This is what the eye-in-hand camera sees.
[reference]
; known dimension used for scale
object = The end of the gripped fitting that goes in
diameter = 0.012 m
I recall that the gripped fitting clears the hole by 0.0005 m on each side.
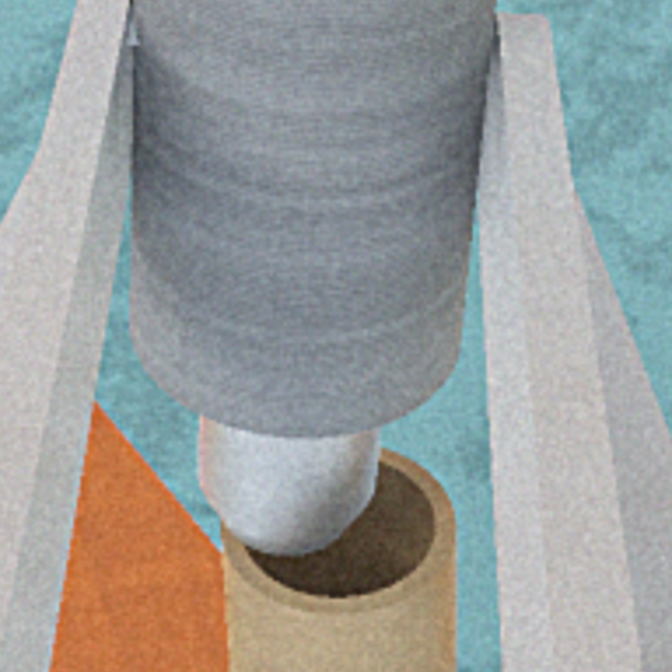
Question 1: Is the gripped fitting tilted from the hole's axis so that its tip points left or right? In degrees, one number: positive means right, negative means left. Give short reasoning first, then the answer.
Tip at (285, 506)
30 mm back along its center line: (306, 141)
If it were straight, that would be at (268, 140)
The difference has a component of 37.7 px right
At about 16.37 px/mm, that's 37.7 / 16.37 = 2.3 mm
Its rear end leans asin(2.3 / 30) = 4° that way, so its tip points left
So: -4
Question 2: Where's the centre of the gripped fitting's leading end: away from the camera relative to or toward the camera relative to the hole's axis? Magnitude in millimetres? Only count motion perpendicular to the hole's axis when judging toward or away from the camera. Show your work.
Tip at (285, 506), hole at (338, 523)
Gap along the axis ≈ 0.4 mm
Pushed straight in, it lands at (285, 511)
Its miss has a component of 13.8 px away from the camera
Scale that way ≈ 10.85 px/mm
Offset = 13.8 / 10.85 = 1.3 mm
So: 1.3 mm away
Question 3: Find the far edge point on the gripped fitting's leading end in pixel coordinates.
(284, 461)
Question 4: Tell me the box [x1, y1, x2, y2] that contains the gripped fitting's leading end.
[220, 461, 349, 555]
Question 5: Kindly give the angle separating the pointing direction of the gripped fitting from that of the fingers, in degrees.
91
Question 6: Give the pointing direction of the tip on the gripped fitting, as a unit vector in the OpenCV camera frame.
[-0.04, 0.88, 0.47]
